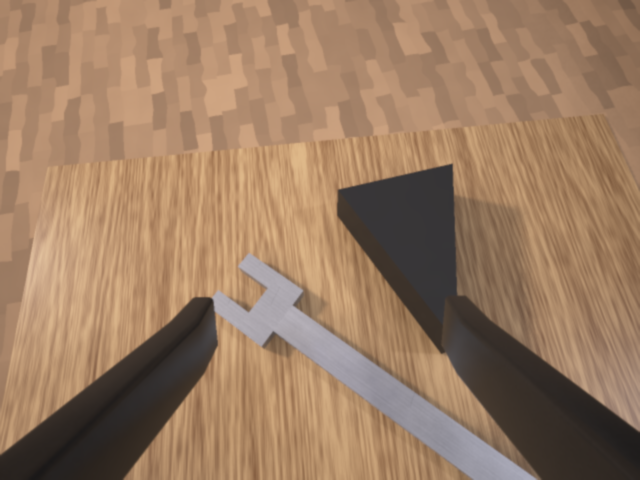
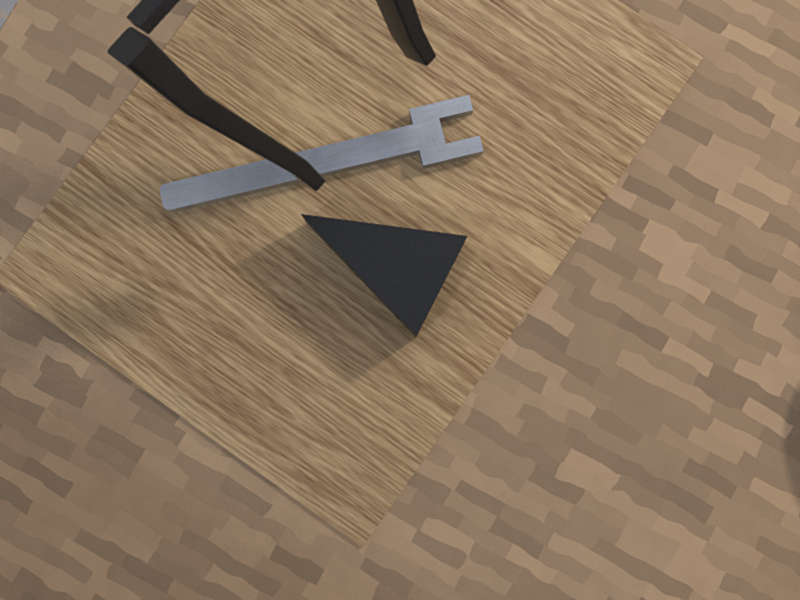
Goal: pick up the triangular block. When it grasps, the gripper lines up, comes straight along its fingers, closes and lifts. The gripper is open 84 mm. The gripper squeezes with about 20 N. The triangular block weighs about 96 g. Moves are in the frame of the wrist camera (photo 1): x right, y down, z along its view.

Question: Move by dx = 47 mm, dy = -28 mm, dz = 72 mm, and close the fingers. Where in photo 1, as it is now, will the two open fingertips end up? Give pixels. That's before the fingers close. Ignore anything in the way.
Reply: (335, 244) and (489, 242)

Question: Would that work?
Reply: Yes.
